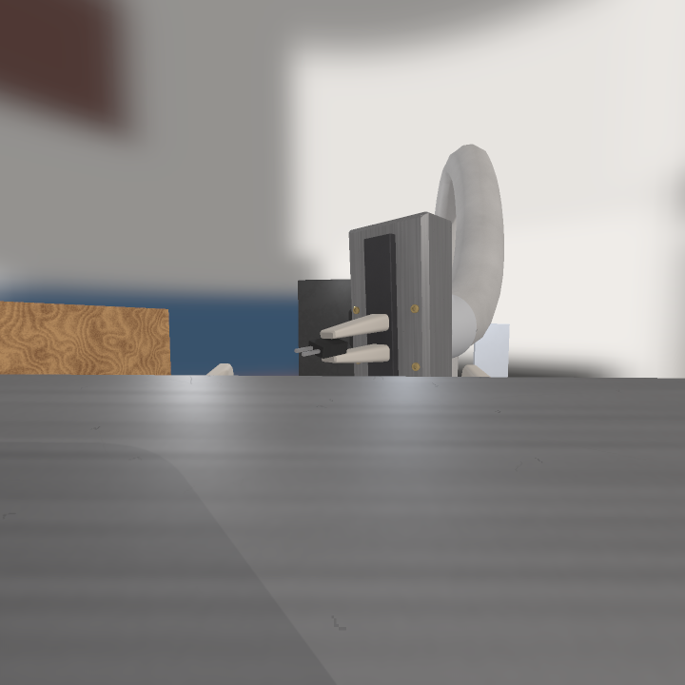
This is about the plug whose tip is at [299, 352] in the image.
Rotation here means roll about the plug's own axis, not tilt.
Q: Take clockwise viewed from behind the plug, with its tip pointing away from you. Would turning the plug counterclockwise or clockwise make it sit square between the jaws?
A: Clockwise
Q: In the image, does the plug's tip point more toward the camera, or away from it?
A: Toward
